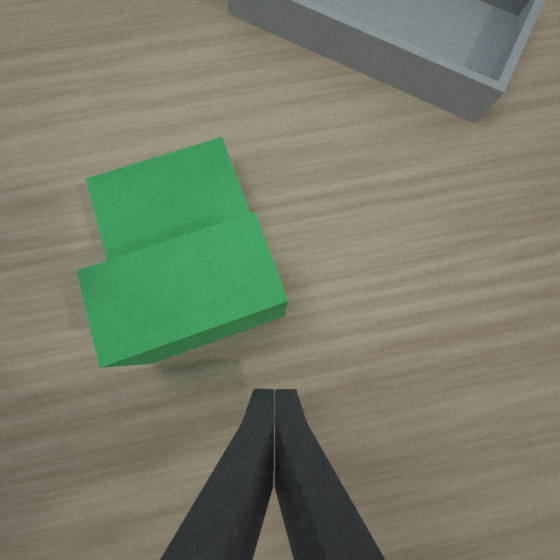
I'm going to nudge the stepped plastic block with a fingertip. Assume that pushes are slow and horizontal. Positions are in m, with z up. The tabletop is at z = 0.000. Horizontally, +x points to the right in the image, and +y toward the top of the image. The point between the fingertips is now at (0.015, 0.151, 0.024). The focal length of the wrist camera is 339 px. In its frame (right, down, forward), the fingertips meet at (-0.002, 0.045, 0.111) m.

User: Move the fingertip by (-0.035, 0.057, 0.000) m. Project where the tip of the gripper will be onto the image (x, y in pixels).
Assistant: (177, 252)

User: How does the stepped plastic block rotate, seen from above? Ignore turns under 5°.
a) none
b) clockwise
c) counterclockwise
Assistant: a

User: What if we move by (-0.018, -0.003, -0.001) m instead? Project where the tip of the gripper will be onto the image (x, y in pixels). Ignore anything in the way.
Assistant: (219, 428)
